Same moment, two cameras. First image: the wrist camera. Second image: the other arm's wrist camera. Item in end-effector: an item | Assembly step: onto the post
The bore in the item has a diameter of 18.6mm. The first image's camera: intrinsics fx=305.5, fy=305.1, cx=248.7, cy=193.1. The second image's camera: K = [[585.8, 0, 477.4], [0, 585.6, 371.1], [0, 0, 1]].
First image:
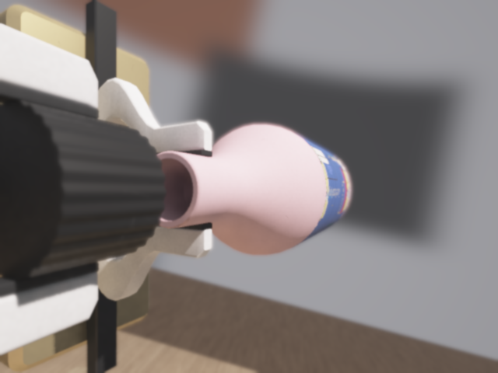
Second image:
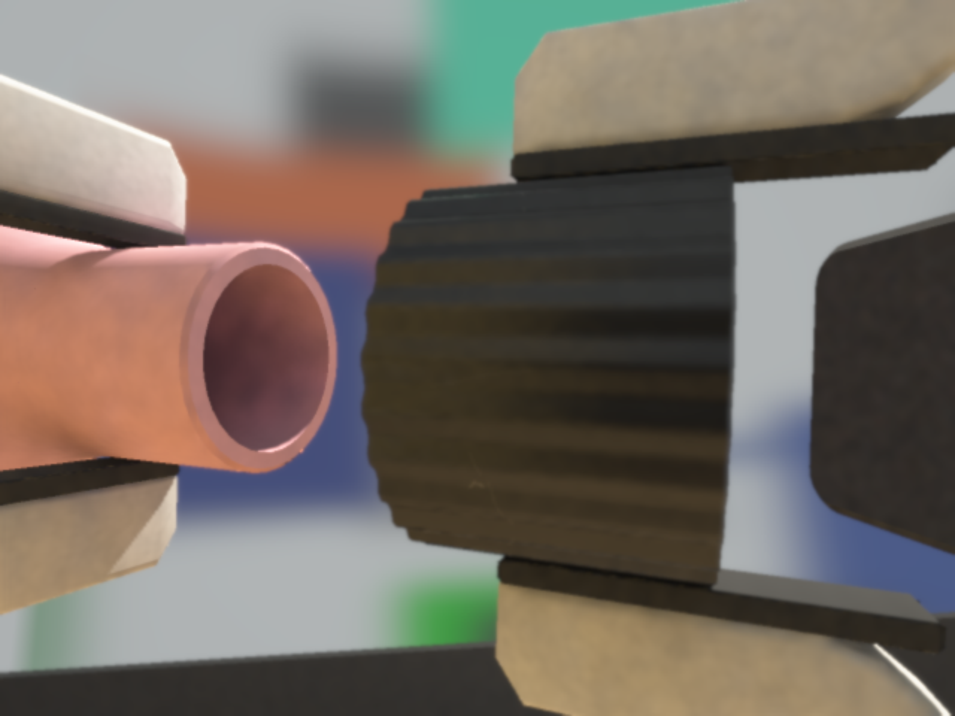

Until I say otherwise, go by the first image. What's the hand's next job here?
It's lined up and straight, so push it straight on.
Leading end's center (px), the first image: [115, 190]
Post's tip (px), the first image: [167, 189]
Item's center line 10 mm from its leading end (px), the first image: [61, 190]
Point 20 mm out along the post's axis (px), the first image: [86, 189]
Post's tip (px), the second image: [275, 358]
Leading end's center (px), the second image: [449, 367]
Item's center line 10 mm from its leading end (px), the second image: [595, 372]
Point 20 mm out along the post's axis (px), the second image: [527, 367]
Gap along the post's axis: 14.4 mm
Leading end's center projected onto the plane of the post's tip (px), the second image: [278, 361]
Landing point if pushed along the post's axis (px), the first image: [168, 190]
